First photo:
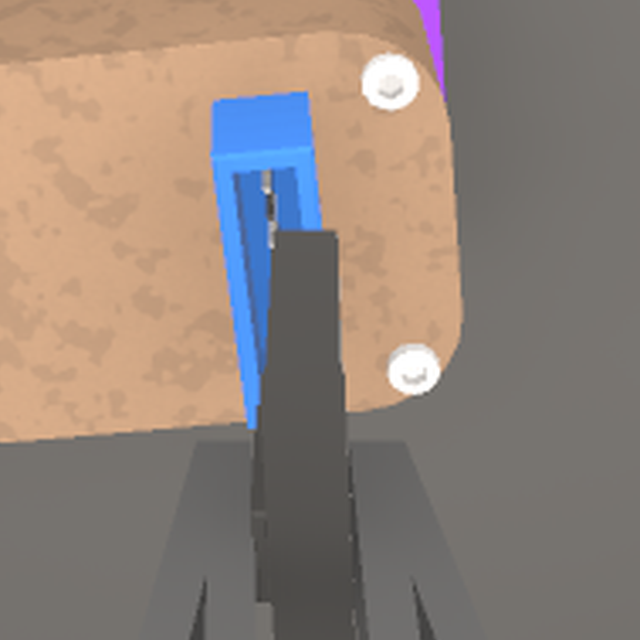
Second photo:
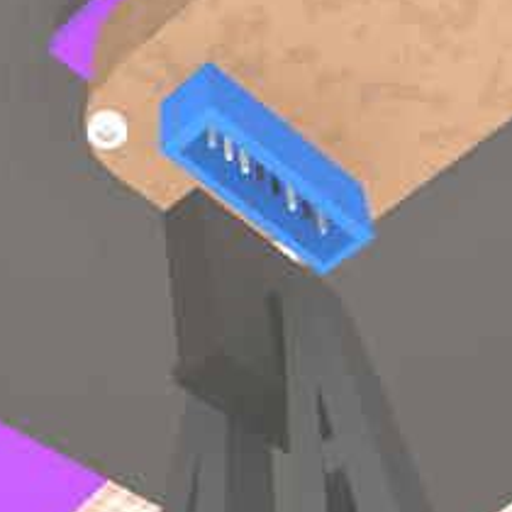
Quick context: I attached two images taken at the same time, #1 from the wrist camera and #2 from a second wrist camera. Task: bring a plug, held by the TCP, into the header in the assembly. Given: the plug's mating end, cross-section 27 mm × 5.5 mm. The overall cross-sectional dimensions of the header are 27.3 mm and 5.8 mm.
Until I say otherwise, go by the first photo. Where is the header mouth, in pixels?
(279, 296)

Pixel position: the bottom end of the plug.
(311, 366)

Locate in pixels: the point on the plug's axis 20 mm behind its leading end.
(310, 521)

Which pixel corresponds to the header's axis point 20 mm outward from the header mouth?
(285, 446)

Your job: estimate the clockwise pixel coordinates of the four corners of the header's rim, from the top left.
(231, 172), (295, 166), (322, 410), (263, 416)

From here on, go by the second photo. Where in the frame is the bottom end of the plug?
(254, 253)

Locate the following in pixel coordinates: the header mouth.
(270, 197)

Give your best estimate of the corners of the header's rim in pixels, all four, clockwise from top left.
(178, 151), (211, 124), (356, 240), (324, 263)

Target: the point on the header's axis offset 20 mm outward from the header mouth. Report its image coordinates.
(283, 316)

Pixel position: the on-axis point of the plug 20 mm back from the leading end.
(283, 393)

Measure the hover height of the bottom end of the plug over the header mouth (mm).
9.0 mm

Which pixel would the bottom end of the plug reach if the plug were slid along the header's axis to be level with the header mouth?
(250, 203)

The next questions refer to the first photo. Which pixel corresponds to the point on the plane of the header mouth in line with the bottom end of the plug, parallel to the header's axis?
(307, 303)

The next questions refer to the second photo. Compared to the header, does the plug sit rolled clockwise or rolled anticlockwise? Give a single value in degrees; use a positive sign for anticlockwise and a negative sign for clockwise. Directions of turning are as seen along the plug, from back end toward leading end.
-3

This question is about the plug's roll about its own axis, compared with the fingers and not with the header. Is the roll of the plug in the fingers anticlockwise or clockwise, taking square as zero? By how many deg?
anticlockwise, 3 deg

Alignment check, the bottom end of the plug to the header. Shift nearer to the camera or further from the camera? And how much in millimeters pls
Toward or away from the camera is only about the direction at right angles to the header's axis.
nearer, 0.8 mm

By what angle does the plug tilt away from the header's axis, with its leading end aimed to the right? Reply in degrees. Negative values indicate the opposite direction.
-5

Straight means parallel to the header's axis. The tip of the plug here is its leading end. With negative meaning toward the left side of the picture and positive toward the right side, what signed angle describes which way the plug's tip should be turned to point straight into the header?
+5°
